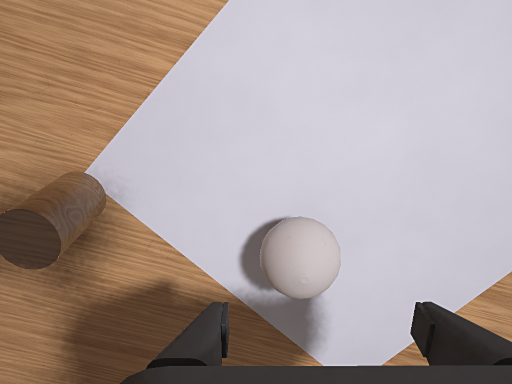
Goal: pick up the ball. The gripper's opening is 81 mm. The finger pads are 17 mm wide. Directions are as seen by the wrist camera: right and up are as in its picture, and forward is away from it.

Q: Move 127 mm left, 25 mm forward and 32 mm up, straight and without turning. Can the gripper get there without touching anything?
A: No

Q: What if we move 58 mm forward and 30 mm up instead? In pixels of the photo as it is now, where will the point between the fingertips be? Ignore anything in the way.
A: [304, 233]

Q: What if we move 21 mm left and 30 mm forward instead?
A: [270, 298]

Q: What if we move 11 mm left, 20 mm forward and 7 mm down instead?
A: [291, 317]

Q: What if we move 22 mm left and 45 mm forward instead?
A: [267, 290]
